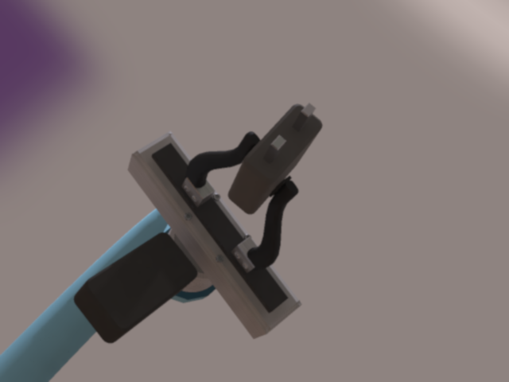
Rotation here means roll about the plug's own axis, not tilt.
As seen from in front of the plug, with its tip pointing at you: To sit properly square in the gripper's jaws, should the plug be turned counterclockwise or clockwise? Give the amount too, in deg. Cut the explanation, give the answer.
clockwise, 12 degrees
